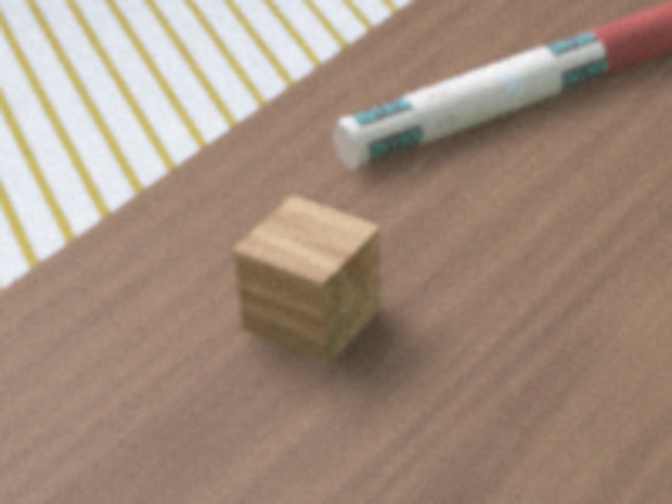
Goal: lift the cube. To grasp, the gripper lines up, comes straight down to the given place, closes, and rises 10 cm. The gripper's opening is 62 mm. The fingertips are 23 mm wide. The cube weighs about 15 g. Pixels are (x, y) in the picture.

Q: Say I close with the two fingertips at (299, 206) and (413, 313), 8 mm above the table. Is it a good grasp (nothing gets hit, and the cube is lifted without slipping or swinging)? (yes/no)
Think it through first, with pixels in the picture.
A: Way in: clear.
The fingers overlap it by 21 mm from their tips.
They meet a corner or a slope.
That's too steep for friction to hold.
Answer: no
